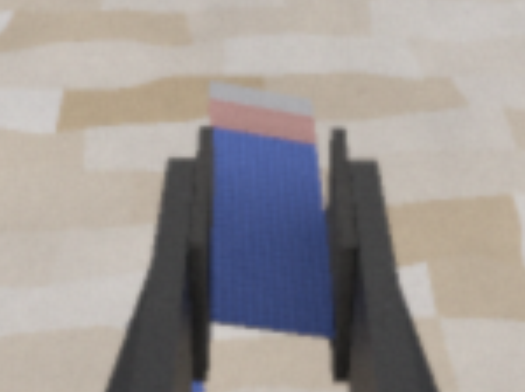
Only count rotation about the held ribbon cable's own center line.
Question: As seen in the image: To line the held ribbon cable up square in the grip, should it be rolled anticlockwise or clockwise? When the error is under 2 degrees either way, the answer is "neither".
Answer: anticlockwise
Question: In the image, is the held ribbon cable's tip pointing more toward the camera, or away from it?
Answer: away
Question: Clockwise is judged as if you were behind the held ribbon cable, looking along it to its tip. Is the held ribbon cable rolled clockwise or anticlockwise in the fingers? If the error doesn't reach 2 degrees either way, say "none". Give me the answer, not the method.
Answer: clockwise
